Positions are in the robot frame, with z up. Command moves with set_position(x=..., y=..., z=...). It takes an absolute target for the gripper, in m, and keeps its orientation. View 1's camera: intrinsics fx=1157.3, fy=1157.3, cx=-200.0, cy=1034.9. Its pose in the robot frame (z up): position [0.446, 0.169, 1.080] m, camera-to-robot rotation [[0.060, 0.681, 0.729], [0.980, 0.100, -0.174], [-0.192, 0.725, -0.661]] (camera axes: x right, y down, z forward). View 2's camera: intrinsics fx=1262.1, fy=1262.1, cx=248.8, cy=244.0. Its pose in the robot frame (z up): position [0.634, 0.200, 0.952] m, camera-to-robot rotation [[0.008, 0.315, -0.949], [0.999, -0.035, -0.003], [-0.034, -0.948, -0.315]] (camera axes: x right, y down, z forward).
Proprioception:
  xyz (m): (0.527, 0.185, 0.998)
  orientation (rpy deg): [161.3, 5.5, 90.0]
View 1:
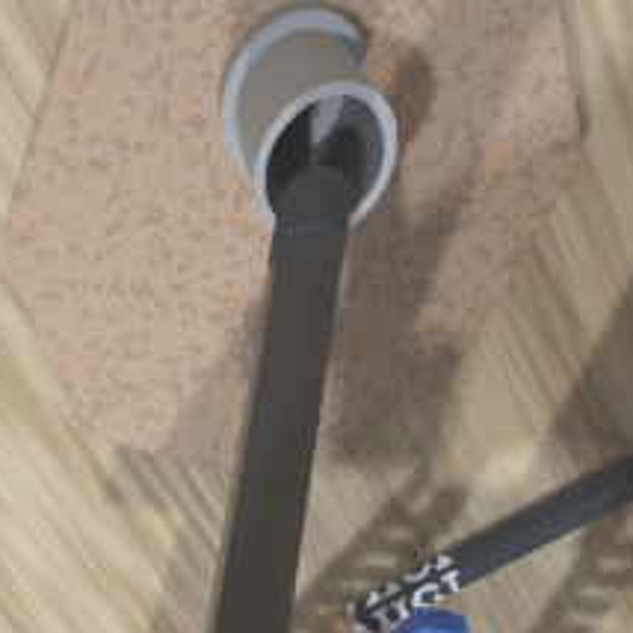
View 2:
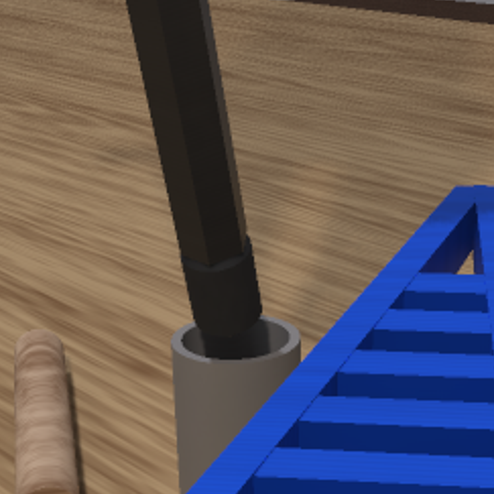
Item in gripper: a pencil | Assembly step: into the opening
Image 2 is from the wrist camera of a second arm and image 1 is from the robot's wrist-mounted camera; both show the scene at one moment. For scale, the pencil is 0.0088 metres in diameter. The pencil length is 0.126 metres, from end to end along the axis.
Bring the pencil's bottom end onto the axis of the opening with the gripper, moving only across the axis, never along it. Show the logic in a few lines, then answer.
Now at (0.527, 0.185, 0.998)
Move by (-0.003, 0.001, 0.000)
x: 0.527 - 0.003 = 0.524
y: 0.185 + 0.001 = 0.186
z: 0.998 + 0.000 = 0.998
So: set_position(x=0.524, y=0.186, z=0.998)
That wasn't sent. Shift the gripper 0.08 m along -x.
set_position(x=0.447, y=0.185, z=0.998)
